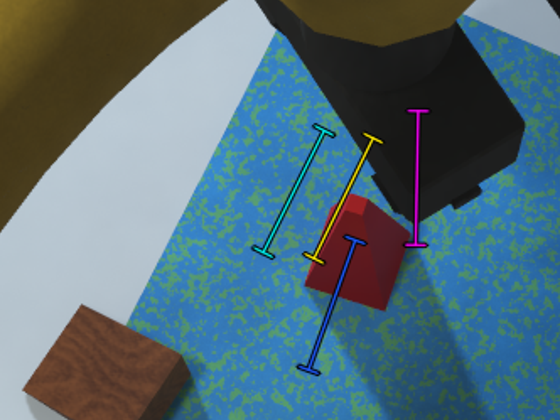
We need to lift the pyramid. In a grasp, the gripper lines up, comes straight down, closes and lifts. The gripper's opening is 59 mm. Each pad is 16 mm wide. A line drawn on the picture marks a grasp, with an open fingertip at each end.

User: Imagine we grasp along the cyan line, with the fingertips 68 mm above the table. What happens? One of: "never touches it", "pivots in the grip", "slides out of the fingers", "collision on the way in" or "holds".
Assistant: never touches it
